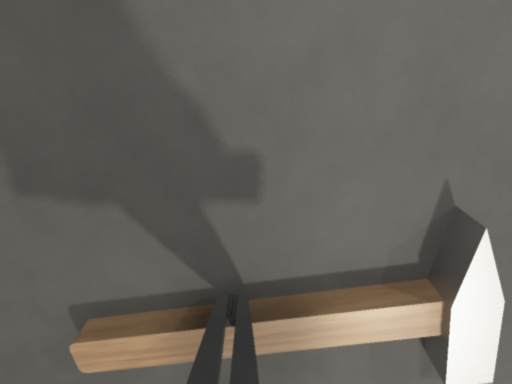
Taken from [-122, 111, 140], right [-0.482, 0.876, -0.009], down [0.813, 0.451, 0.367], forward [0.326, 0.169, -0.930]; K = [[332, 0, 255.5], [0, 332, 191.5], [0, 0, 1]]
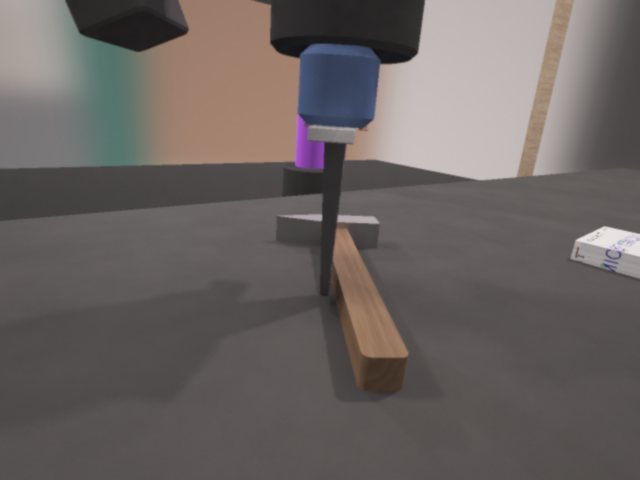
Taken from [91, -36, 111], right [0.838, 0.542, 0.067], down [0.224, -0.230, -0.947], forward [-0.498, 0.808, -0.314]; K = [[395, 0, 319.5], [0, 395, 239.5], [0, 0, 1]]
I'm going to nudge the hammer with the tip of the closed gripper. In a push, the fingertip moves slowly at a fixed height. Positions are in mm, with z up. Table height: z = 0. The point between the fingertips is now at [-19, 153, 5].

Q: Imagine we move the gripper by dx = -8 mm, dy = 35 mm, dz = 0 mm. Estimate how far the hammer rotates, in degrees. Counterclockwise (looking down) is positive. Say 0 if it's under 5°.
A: 10
